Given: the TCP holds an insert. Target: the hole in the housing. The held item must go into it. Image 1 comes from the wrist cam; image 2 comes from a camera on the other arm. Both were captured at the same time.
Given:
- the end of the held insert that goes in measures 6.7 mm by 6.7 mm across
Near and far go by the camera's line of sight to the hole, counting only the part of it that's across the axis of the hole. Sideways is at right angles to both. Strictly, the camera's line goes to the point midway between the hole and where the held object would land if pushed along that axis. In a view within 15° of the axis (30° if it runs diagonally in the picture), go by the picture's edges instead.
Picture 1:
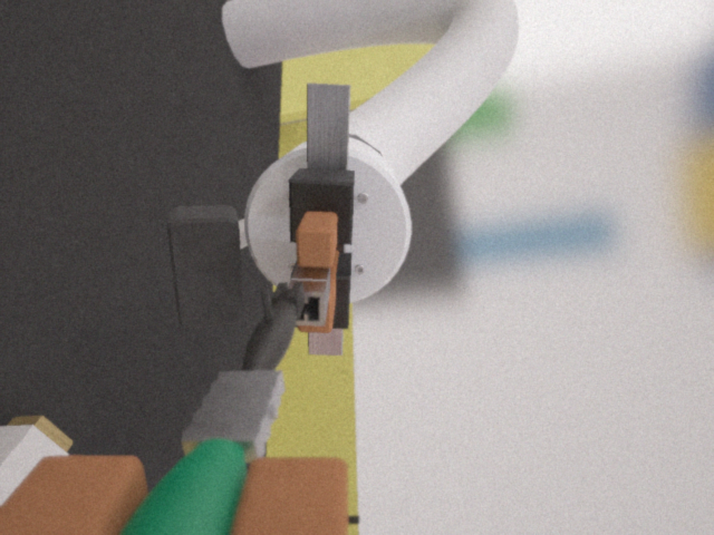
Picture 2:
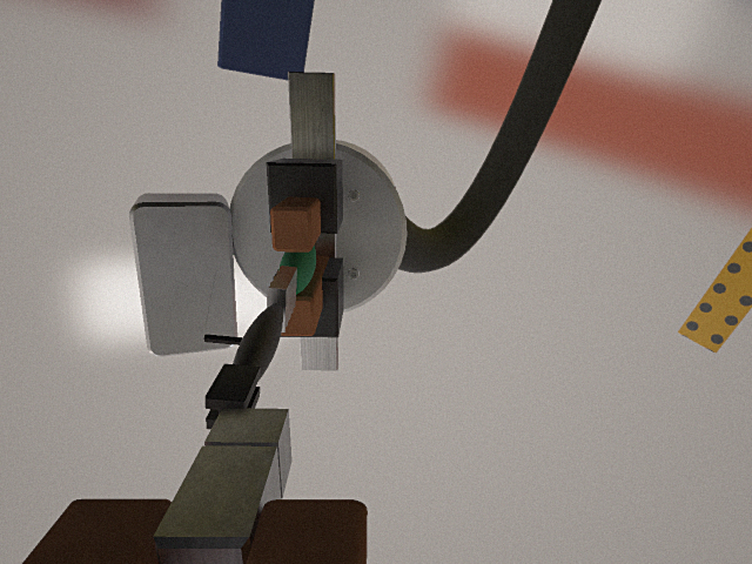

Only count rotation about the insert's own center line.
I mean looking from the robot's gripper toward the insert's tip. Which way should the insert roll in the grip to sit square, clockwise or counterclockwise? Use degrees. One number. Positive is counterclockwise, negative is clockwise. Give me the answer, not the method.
-5
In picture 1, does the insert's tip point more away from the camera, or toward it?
away
